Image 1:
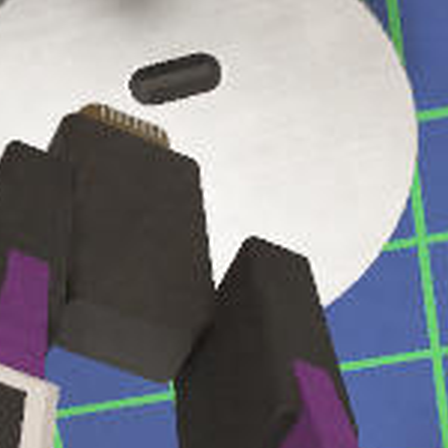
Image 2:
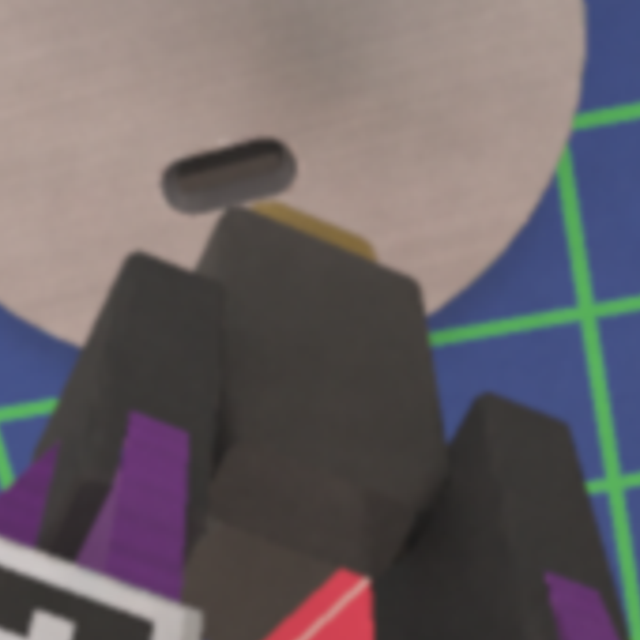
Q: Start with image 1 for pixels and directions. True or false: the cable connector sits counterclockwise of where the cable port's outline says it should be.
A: False.
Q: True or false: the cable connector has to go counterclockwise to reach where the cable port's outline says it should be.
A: True.
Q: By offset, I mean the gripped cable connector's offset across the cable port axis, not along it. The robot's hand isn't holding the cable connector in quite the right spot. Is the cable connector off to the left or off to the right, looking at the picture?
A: It's off to the left.
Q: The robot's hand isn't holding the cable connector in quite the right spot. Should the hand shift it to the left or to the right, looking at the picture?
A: It should shift it to the right.
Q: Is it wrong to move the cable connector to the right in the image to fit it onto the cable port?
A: No
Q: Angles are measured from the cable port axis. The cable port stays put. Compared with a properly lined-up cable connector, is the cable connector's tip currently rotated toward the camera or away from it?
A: The tip is rotated 3° toward the camera.
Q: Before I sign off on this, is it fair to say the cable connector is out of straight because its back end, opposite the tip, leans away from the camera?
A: Yes
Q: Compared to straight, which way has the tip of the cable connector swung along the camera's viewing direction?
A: Toward the camera
